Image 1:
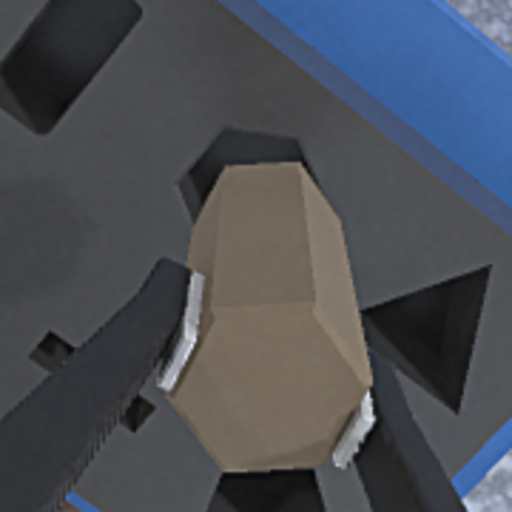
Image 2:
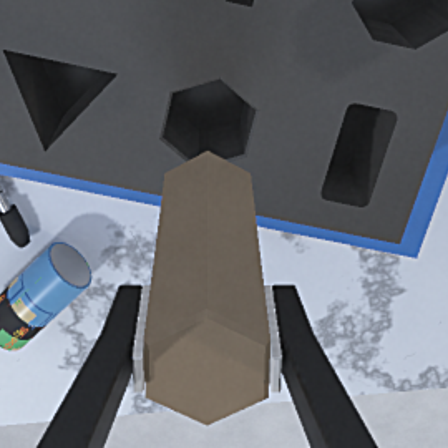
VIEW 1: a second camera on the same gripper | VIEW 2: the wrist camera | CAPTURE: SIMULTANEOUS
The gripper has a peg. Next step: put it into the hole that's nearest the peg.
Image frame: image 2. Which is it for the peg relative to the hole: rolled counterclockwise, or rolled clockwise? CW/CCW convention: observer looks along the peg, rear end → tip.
counterclockwise
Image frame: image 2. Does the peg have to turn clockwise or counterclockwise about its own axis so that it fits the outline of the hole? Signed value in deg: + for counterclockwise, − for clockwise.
-13
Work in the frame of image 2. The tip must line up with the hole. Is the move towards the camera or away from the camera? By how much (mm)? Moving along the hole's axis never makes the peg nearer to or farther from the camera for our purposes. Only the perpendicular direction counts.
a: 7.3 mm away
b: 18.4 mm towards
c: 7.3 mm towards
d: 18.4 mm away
c
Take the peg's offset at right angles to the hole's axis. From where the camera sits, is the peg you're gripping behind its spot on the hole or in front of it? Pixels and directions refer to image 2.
Behind
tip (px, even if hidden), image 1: (266, 223)
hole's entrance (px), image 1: (250, 197)
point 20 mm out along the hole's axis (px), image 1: (249, 225)
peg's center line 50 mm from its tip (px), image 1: (267, 322)
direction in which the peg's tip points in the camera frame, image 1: [-0.01, -0.24, 0.97]
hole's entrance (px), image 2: (209, 125)
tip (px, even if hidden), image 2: (207, 193)
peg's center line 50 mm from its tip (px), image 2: (207, 297)
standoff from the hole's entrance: 36.4 mm
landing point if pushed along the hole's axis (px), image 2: (207, 143)
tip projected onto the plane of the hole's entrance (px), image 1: (266, 171)
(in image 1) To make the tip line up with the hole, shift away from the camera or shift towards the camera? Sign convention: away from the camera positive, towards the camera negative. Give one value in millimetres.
6.4
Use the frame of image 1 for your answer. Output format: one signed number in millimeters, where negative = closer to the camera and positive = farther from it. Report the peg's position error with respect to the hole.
-6.4
